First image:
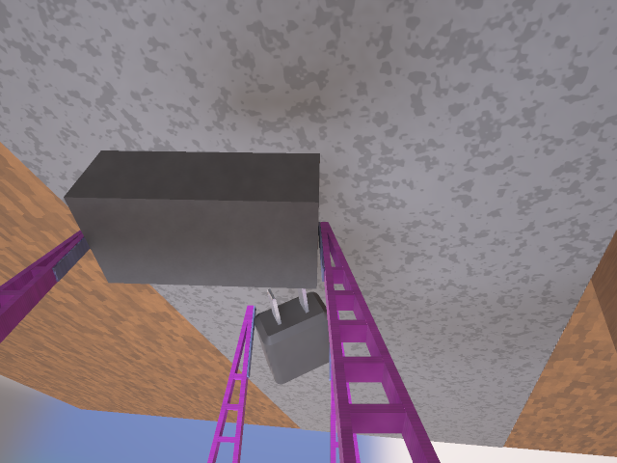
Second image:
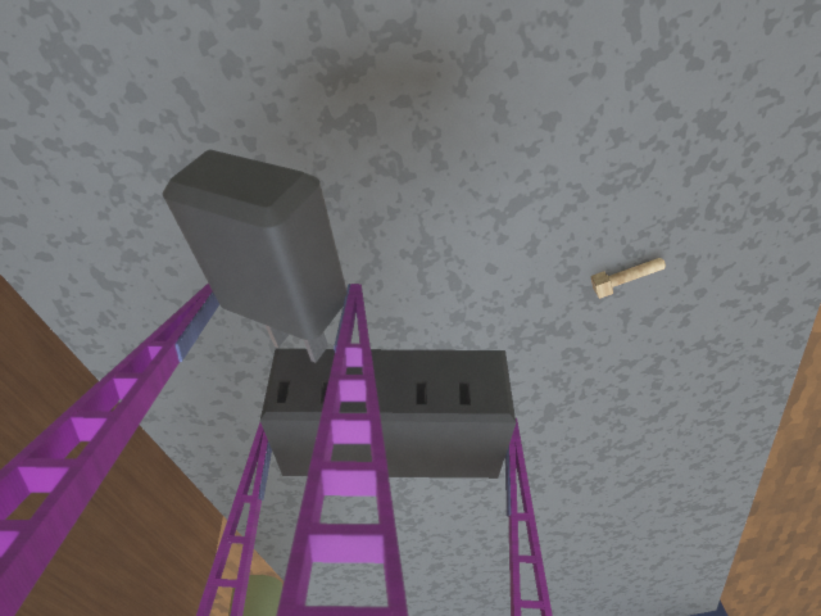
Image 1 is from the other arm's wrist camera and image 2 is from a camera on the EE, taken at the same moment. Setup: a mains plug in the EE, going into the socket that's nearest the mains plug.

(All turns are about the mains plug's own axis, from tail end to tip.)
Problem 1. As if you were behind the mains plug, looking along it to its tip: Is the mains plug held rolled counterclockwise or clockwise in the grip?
Clockwise
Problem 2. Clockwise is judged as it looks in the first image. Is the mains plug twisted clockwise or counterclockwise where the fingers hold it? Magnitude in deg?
27° counterclockwise
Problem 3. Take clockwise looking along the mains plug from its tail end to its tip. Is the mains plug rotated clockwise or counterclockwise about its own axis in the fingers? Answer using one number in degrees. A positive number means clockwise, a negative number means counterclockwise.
27
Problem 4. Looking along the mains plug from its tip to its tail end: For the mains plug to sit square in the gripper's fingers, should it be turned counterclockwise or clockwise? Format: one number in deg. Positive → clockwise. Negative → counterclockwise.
27
